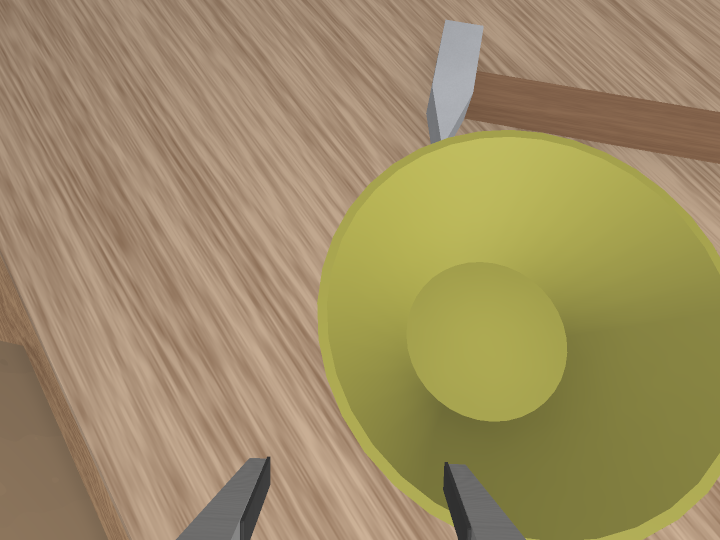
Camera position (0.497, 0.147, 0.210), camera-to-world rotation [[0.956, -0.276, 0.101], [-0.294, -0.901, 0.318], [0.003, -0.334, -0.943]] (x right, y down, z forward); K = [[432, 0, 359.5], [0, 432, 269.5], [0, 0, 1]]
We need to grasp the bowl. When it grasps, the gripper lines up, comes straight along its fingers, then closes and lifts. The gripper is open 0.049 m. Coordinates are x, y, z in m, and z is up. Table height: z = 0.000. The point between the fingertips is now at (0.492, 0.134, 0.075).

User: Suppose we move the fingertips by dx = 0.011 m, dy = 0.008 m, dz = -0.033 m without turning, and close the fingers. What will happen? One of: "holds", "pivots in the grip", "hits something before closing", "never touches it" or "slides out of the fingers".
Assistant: pivots in the grip

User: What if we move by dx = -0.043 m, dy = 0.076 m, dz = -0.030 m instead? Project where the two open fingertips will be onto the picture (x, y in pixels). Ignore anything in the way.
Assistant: (134, 296) and (258, 299)

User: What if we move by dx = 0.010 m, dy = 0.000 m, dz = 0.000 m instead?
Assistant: (304, 457) and (476, 462)

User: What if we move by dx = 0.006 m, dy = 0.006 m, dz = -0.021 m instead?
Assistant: (294, 440) and (441, 444)

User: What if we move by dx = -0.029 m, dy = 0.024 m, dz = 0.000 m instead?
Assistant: (155, 418) and (321, 423)

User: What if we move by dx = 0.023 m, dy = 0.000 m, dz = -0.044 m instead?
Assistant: (350, 439) and (477, 443)

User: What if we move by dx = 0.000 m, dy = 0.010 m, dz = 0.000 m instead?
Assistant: (263, 436) and (431, 441)
